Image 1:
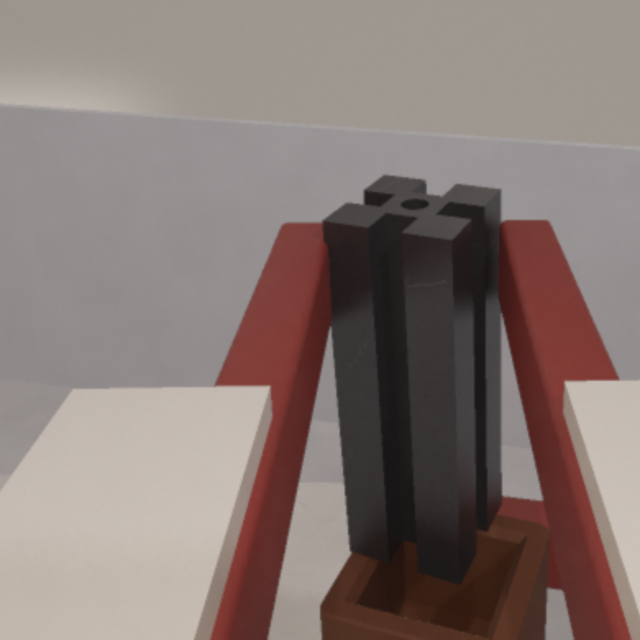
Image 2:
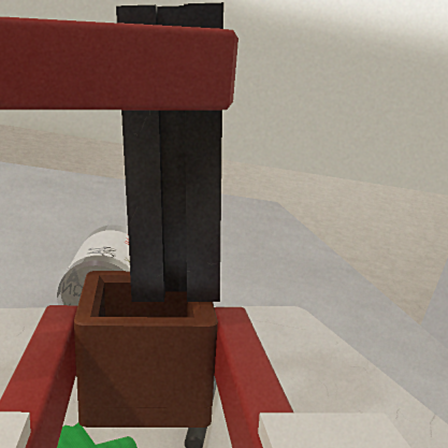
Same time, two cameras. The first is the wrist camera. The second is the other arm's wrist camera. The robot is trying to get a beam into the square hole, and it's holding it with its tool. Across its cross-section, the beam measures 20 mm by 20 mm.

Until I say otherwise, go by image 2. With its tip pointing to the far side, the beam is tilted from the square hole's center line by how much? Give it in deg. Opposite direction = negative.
0
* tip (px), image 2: [177, 284]
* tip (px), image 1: [428, 527]
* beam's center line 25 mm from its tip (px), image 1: [423, 405]
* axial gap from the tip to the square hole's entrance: 0.6 mm
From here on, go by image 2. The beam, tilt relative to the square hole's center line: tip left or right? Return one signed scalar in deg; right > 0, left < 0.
3
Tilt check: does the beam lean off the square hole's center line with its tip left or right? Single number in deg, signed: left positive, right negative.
-3
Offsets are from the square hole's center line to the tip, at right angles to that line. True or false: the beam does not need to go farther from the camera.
True
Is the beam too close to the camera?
No.
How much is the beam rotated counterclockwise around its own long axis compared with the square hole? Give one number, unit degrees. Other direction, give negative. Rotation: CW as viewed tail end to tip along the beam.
-5
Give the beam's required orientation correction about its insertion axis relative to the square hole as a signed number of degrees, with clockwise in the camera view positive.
-5°
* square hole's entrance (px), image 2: [146, 294]
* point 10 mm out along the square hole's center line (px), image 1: [440, 515]
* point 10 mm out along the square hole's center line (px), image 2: [146, 254]
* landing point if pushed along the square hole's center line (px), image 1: [428, 530]
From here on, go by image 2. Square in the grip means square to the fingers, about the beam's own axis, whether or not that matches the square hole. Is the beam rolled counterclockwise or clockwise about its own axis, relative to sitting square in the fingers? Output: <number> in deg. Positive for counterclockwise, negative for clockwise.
-25
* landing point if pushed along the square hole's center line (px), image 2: [177, 287]
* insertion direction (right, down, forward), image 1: [0.01, 0.95, 0.33]
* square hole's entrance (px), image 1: [440, 565]
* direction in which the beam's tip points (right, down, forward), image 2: [0.03, 0.92, 0.39]
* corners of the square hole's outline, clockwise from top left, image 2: [104, 277], [188, 278], [195, 314], [97, 313]
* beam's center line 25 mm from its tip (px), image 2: [175, 182]
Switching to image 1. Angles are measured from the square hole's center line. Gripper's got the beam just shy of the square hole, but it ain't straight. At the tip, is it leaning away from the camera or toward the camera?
Away
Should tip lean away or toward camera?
toward
